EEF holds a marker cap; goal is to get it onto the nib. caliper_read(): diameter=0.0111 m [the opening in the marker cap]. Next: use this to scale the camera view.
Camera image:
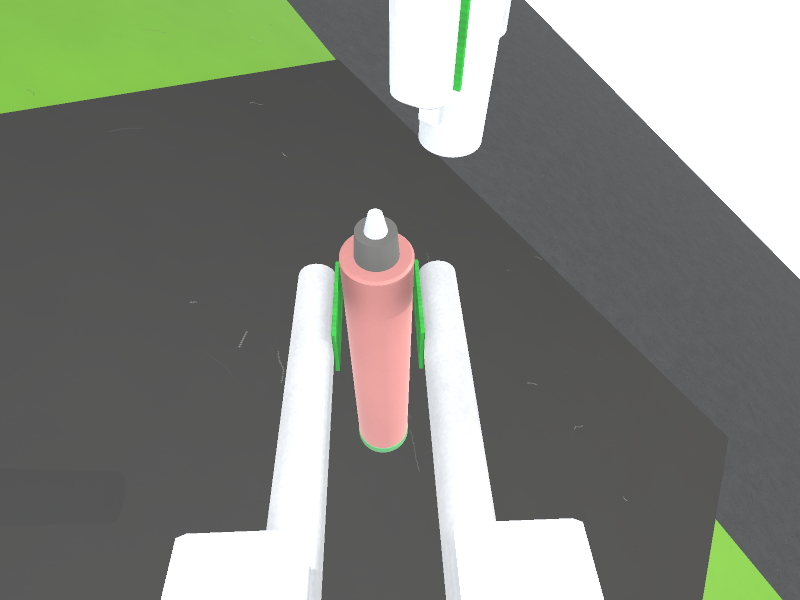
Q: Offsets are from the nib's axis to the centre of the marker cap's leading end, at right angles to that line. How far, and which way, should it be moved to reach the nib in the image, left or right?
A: 15.4 mm left
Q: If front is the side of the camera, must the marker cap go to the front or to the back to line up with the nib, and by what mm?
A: To the front, 21.3 mm.
